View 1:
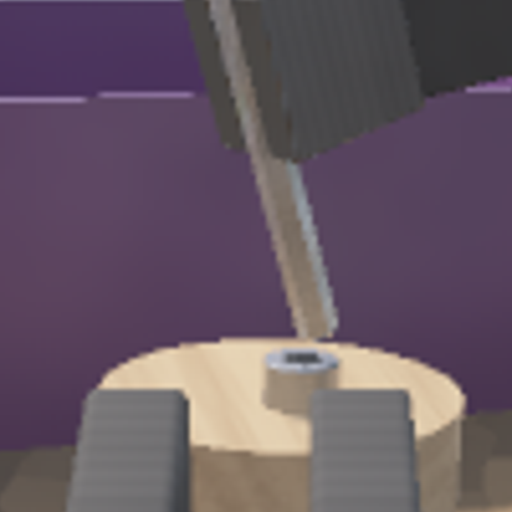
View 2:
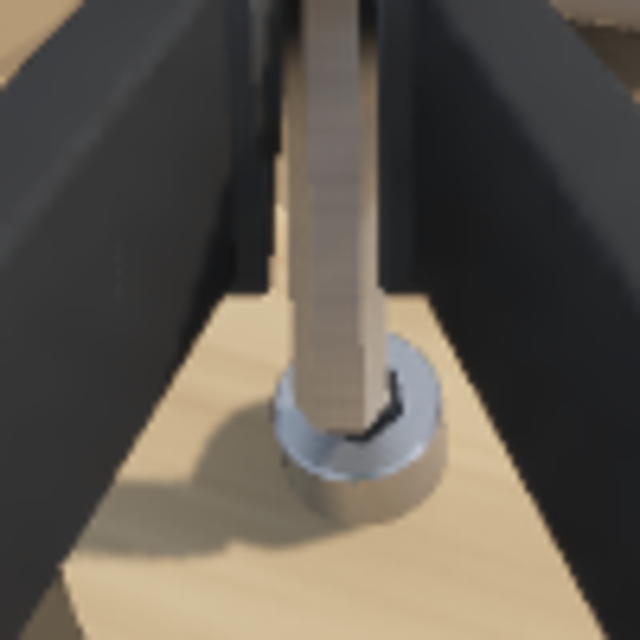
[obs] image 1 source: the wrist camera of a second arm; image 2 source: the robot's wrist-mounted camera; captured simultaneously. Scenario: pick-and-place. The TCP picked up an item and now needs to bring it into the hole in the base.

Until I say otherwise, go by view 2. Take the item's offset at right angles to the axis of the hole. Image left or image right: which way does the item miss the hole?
Image left

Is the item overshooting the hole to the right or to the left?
left

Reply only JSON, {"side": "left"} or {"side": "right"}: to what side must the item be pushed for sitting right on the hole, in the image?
{"side": "right"}

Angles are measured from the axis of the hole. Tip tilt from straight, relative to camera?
15° toward the camera.

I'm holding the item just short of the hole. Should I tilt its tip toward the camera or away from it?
Away from the camera.

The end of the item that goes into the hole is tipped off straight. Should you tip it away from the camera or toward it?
away

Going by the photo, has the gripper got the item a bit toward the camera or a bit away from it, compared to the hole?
A bit toward the camera, 2.5 mm.

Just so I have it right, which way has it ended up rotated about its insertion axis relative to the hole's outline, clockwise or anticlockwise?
Anticlockwise

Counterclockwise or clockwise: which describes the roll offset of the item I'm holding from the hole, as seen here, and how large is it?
Counterclockwise, 21°.

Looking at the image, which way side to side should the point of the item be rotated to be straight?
Right

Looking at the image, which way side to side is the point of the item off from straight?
Left

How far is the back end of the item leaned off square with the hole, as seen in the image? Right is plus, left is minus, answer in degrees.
7°
